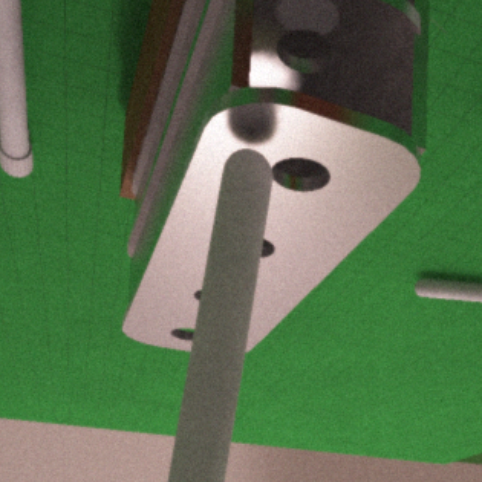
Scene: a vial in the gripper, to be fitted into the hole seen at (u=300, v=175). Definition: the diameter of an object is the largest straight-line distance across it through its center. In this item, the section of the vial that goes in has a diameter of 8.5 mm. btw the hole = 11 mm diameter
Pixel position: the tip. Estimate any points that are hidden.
(251, 154)
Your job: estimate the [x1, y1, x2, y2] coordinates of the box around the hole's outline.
[270, 157, 330, 191]
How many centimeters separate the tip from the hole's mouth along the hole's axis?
0.2 cm
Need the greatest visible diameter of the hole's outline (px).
60
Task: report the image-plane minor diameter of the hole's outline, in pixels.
34
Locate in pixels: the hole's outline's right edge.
(330, 178)
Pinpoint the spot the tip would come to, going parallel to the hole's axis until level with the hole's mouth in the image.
(251, 146)
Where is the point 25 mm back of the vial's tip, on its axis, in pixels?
(229, 286)
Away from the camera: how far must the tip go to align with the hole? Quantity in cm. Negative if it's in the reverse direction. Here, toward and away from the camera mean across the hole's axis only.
+0.7
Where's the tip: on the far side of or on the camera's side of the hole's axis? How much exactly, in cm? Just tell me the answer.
0.7 cm to the camera's side
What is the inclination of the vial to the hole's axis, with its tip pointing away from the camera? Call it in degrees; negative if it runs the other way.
+5
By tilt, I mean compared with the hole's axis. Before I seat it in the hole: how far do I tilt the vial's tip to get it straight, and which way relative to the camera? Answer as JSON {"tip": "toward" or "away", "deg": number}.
{"tip": "toward", "deg": 5}
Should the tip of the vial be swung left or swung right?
It should be swung left.
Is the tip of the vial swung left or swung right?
It's swung right.
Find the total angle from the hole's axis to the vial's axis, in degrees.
7
